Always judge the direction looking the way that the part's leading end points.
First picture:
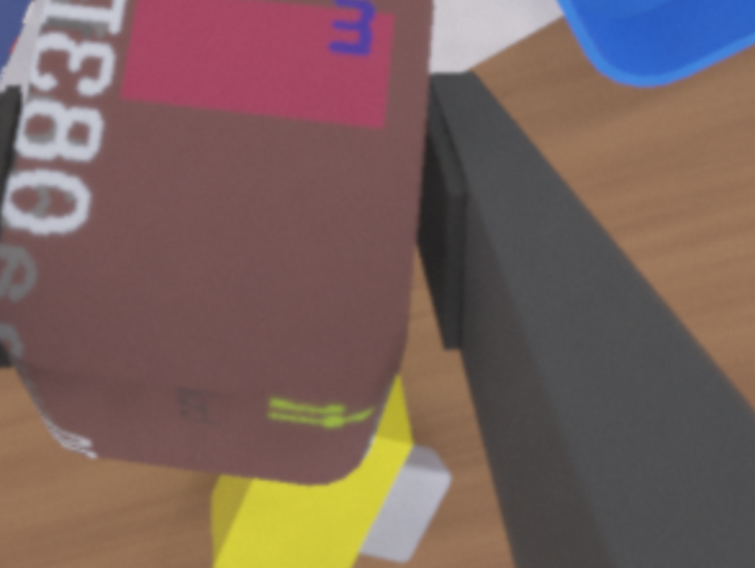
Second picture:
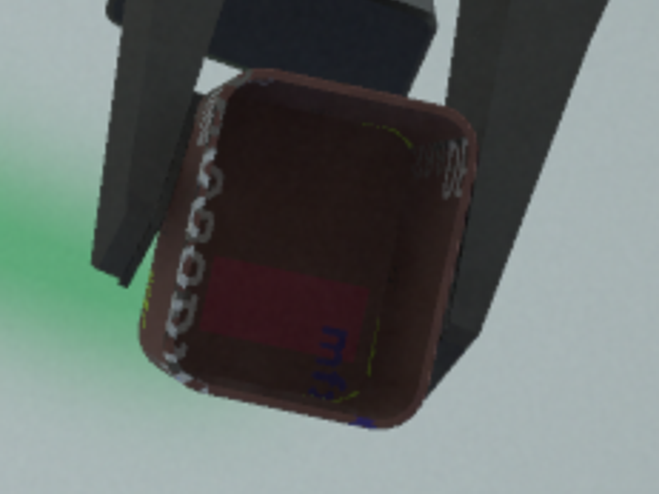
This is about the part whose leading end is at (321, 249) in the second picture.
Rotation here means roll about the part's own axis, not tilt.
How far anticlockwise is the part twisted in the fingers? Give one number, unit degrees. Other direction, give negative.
-10

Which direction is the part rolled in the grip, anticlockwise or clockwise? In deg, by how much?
Clockwise, 10 deg
